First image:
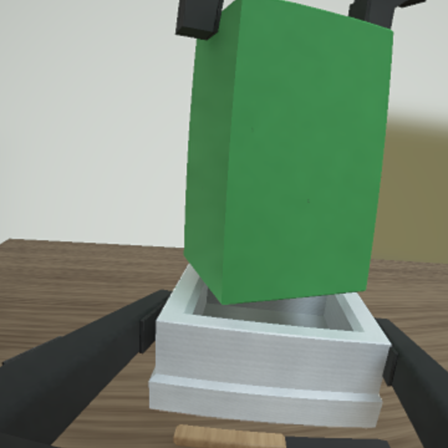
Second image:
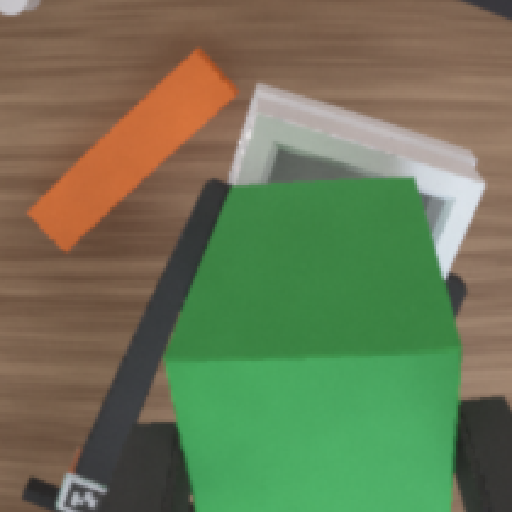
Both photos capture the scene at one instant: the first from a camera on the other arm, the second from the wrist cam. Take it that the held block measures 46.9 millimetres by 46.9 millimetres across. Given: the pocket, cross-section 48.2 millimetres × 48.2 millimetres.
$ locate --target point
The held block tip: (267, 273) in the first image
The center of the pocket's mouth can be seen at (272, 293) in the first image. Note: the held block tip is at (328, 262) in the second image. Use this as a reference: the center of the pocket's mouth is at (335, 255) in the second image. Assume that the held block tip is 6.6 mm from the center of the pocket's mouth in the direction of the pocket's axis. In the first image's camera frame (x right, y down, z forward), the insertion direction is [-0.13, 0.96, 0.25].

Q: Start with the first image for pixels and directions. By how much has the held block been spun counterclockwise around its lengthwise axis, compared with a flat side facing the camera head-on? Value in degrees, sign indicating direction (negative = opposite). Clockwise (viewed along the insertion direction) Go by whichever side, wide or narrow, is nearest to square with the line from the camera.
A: 25
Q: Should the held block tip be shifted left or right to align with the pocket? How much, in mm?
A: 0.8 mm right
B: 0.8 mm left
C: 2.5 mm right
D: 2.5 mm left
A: C
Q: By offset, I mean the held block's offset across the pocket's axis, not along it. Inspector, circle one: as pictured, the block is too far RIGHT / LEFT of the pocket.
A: Left
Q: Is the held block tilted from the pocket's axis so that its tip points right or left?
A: right
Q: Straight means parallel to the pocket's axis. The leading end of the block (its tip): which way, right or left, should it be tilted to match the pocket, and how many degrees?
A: Left, 3°
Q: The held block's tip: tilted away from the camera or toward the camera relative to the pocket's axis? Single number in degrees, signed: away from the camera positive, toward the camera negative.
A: 1
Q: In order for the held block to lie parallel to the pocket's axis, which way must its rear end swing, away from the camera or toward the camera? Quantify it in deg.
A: 1 degree away
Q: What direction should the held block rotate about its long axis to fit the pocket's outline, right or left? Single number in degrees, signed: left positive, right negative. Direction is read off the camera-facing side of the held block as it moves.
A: 22
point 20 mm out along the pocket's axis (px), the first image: (280, 235)
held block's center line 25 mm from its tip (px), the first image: (273, 199)
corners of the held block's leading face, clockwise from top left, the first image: (185, 257), (297, 252), (363, 291), (222, 305)
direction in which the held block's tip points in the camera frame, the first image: [-0.08, 0.96, 0.28]
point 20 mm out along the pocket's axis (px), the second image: (339, 289)
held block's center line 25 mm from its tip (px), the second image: (326, 308)
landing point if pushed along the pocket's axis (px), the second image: (327, 252)
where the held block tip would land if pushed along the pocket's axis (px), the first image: (265, 291)
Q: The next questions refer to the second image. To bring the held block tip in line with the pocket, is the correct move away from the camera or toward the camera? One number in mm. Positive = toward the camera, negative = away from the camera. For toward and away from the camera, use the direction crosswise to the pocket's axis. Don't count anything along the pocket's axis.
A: -1.3
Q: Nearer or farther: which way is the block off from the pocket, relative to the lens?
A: Nearer
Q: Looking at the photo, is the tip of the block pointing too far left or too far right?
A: It's pointing too far right.
